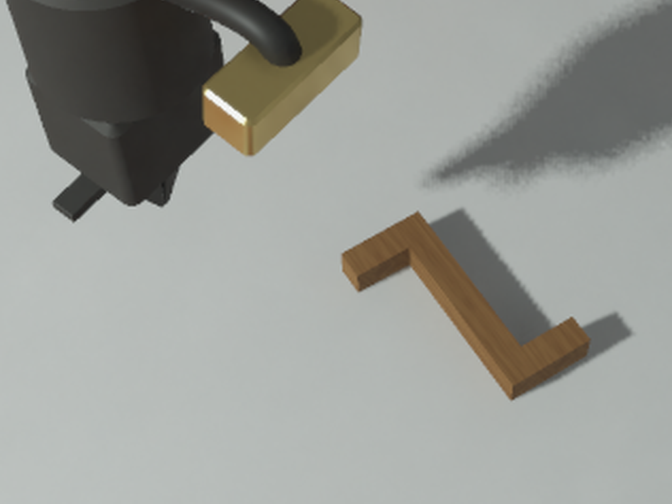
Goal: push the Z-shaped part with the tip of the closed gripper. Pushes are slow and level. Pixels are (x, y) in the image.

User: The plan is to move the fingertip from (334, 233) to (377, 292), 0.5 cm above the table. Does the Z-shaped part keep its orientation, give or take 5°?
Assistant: No
